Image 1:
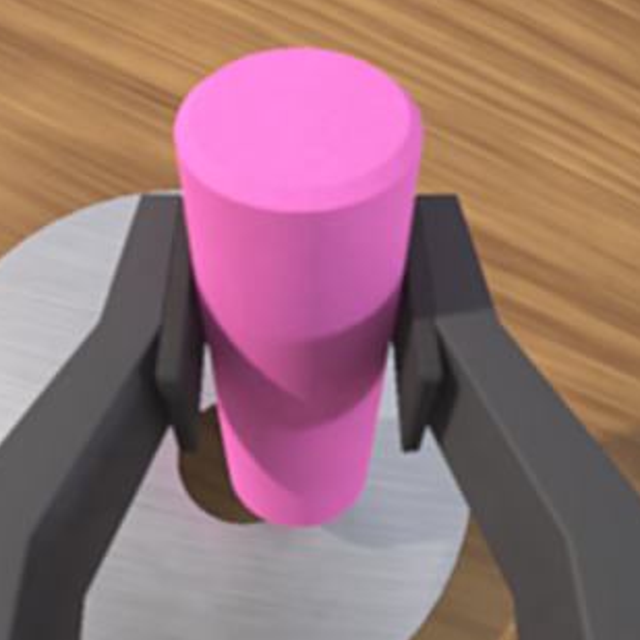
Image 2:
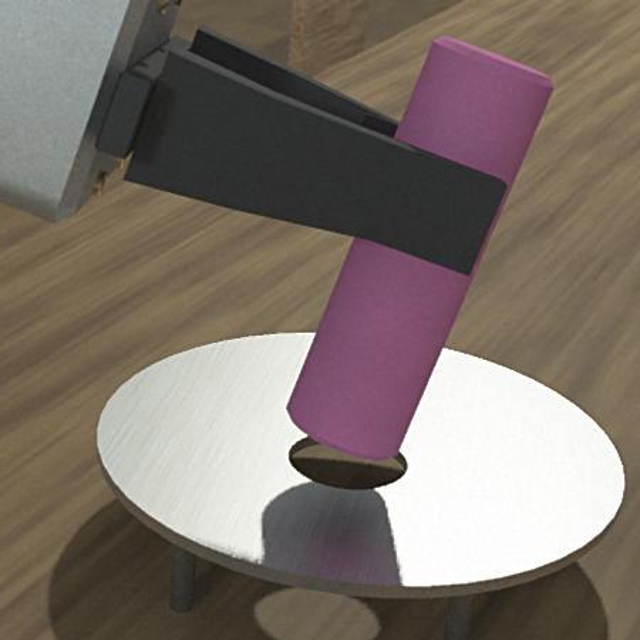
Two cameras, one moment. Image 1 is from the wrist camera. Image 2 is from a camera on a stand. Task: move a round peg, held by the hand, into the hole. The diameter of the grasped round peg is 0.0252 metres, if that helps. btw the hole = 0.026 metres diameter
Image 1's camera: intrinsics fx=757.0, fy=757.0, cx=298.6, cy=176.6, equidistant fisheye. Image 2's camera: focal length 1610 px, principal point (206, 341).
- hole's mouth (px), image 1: (242, 460)
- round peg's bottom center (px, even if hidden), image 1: (299, 467)
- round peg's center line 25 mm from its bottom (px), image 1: (299, 402)
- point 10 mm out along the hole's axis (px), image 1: (248, 452)
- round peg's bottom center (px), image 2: (339, 435)
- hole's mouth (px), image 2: (347, 459)
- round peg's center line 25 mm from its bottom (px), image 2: (384, 326)
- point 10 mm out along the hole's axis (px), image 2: (352, 418)
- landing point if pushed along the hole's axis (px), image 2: (335, 479)
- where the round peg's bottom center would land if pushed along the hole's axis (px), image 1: (289, 474)
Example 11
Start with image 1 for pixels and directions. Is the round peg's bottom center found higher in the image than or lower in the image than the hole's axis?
lower
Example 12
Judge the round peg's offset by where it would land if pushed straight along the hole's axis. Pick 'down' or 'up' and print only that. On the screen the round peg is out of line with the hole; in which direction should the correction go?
up
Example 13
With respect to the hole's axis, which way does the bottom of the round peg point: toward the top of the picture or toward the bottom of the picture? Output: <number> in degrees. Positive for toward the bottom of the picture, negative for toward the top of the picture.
+16
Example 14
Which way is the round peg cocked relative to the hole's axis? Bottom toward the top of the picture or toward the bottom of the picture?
down
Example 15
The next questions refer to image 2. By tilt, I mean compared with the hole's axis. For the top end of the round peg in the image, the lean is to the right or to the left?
right
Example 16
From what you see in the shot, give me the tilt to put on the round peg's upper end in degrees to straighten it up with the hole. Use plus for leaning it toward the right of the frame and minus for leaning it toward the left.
-16°
